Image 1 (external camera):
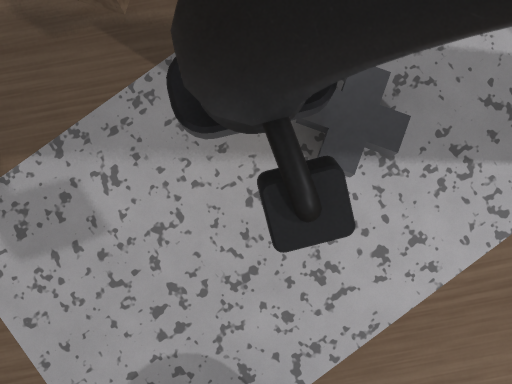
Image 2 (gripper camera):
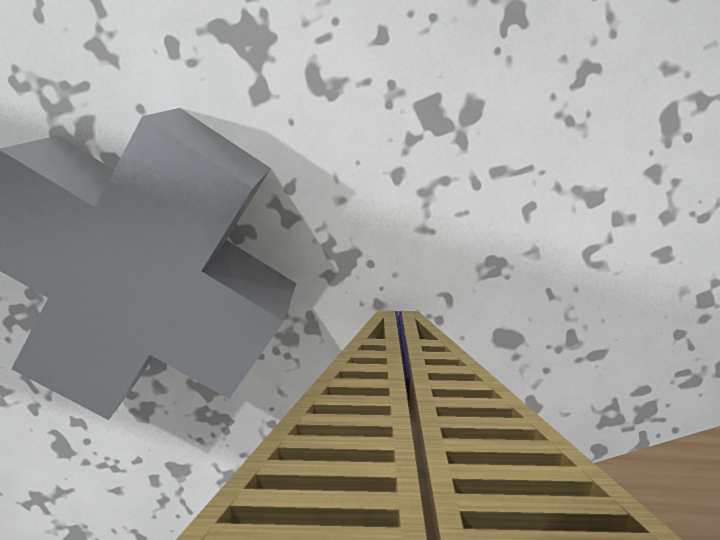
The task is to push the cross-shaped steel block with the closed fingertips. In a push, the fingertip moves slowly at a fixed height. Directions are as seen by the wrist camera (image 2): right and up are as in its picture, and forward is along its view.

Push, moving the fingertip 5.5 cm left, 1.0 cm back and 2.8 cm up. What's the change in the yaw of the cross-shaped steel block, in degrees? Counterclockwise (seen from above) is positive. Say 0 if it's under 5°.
20
